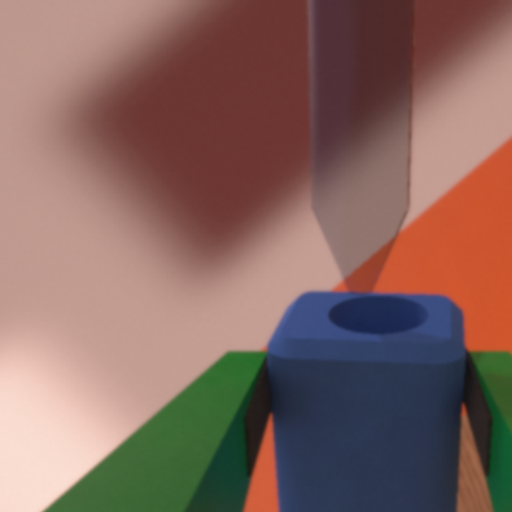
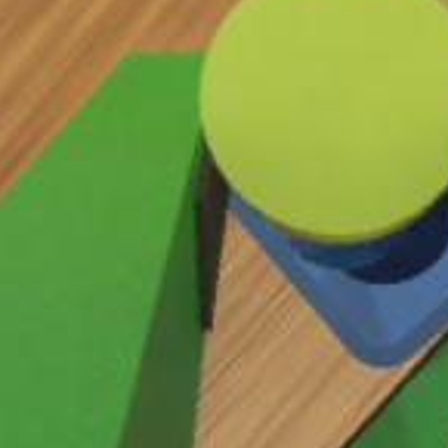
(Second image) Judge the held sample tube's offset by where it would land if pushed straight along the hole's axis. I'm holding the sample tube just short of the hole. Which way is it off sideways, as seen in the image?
Left.
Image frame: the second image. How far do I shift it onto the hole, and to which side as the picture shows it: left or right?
4.3 mm to the right
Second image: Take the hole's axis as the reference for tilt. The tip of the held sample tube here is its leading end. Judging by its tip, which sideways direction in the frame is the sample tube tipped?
Left
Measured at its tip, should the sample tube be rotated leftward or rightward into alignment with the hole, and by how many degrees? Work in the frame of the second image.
Rightward, 3.6°
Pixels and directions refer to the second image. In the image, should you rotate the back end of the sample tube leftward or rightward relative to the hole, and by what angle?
Leftward, 3.6°
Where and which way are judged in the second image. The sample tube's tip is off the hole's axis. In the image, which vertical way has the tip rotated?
Down
